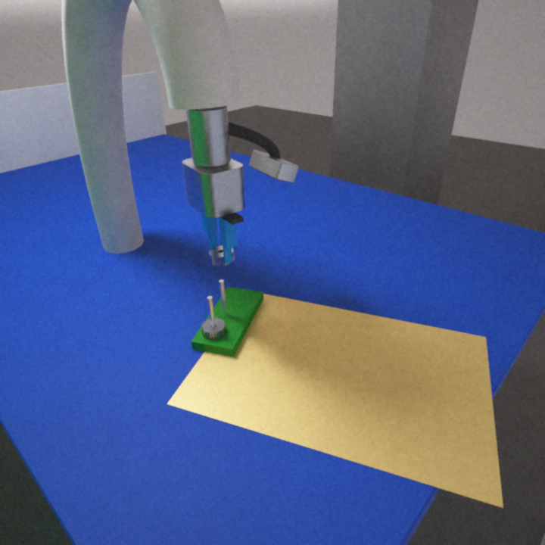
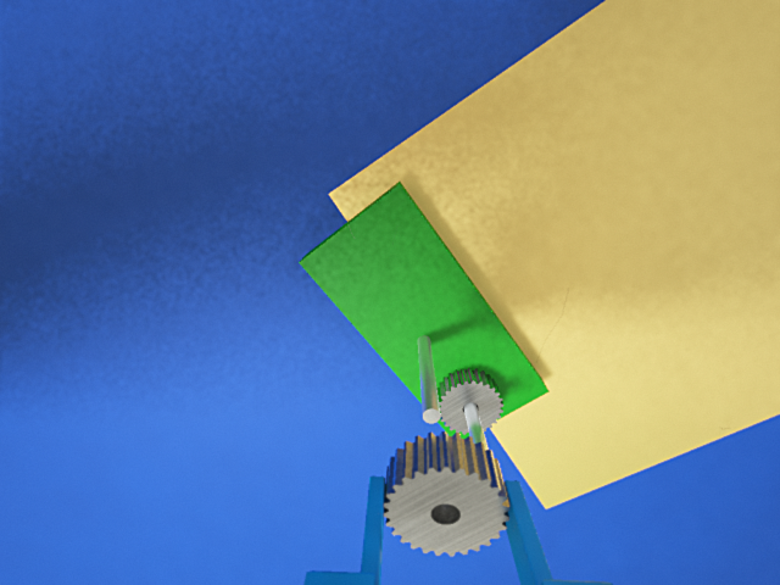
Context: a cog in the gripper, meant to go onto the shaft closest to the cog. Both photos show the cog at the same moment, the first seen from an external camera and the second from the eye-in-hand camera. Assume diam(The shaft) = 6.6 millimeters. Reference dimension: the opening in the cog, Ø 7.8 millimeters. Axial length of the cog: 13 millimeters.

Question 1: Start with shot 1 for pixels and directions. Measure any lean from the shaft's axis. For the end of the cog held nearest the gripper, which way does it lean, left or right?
left
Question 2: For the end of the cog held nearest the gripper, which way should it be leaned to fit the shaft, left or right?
right
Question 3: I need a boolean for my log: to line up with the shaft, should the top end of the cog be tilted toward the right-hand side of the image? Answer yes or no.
yes
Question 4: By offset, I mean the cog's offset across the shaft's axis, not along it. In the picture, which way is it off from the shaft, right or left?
right
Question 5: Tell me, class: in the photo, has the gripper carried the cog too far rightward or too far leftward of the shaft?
It has carried it too far rightward.
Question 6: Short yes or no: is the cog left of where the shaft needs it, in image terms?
No
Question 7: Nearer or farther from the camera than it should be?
farther
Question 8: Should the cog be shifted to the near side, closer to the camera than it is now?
Yes
